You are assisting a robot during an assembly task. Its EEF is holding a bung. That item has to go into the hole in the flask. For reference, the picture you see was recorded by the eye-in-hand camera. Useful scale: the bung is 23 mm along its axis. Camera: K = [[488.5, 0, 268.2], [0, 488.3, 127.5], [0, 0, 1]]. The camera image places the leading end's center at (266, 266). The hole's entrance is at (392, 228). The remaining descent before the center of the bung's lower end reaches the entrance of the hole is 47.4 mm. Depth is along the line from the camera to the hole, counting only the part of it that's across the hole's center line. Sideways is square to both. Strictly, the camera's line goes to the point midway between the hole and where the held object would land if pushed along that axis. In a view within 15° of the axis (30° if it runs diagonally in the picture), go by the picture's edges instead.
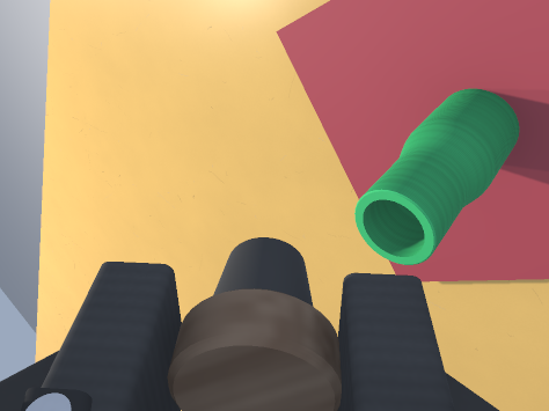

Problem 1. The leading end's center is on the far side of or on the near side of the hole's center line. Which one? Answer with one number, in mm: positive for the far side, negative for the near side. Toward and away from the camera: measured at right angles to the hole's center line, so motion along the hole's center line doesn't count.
-17.9
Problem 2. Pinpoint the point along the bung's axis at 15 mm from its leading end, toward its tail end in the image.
(258, 342)
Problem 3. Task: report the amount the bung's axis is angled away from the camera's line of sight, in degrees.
46
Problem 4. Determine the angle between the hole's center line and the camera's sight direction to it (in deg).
44
